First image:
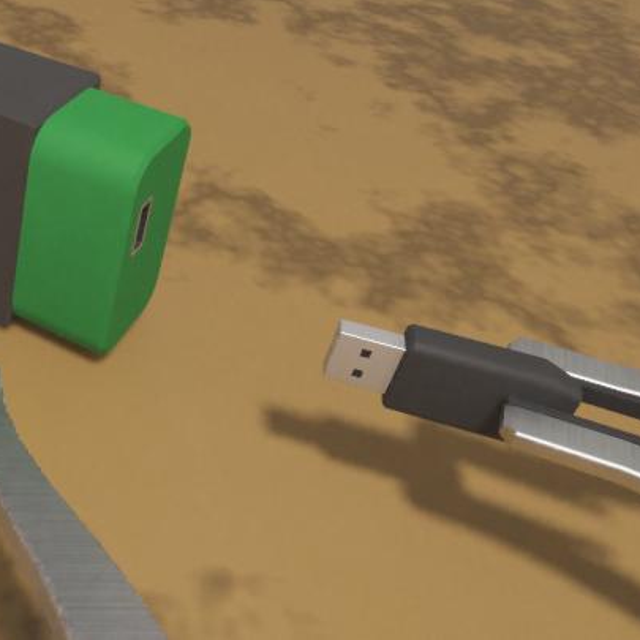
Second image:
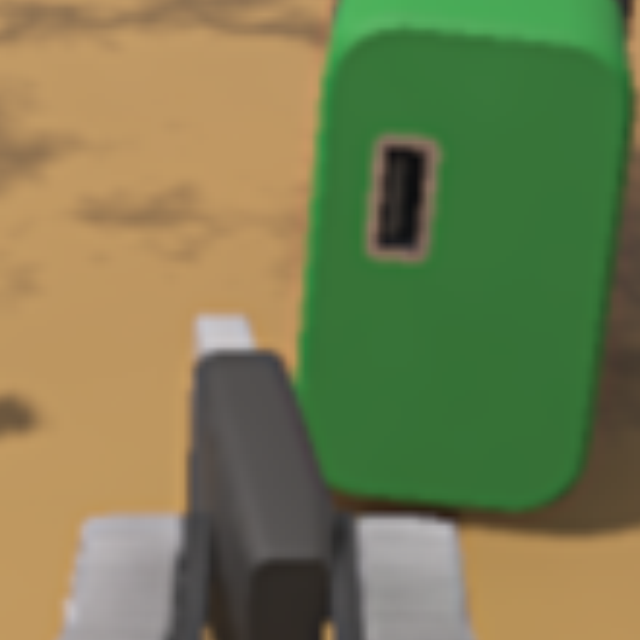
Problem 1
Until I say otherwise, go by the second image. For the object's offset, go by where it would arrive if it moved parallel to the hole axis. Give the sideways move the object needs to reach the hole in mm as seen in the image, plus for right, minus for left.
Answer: +14 mm
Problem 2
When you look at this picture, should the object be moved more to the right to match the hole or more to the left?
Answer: right
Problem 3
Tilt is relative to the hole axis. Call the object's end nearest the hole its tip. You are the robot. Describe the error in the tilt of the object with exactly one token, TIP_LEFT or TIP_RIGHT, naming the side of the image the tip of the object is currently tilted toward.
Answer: TIP_LEFT
